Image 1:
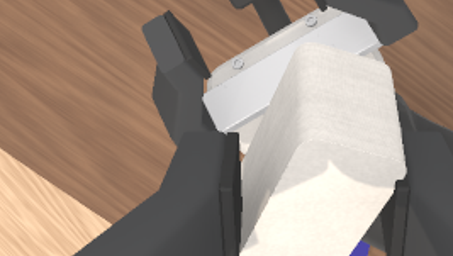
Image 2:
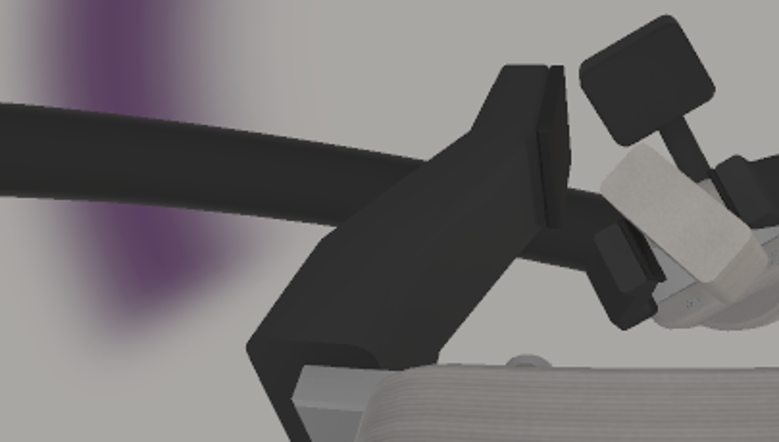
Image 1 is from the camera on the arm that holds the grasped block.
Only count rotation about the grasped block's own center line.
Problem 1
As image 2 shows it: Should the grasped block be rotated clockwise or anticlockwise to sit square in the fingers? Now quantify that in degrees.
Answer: clockwise, 21 degrees

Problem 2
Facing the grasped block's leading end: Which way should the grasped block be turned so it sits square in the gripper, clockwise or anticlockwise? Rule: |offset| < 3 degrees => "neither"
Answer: clockwise

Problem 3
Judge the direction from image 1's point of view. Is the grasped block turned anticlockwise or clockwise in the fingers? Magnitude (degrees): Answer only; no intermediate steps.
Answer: clockwise, 21 degrees

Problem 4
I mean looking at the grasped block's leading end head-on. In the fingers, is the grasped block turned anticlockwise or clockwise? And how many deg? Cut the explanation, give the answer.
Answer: anticlockwise, 21 degrees
